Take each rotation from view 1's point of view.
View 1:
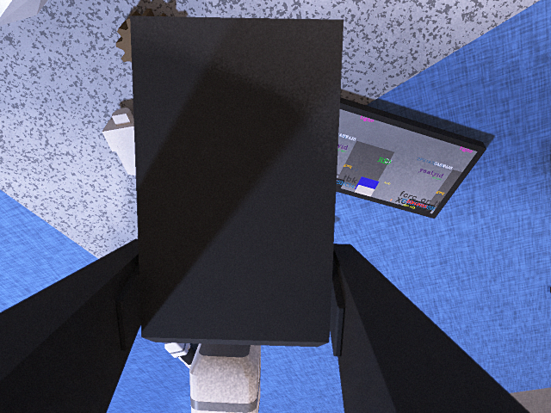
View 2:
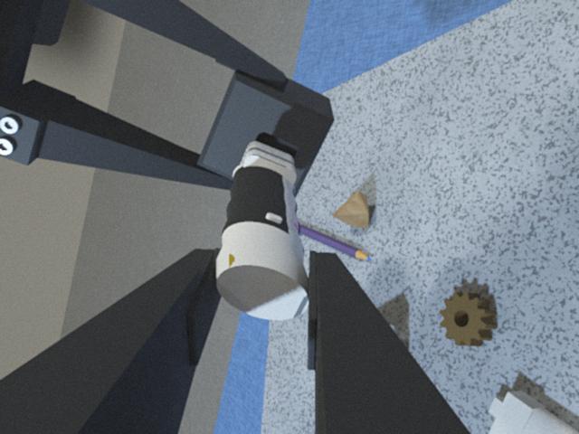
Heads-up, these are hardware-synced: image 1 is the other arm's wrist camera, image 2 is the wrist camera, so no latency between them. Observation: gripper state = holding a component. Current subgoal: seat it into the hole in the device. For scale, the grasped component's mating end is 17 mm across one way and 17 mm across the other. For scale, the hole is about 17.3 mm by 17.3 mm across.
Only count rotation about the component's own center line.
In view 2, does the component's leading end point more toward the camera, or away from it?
away
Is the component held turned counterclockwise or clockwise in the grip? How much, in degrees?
23 deg counterclockwise
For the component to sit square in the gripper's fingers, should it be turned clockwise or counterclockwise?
clockwise
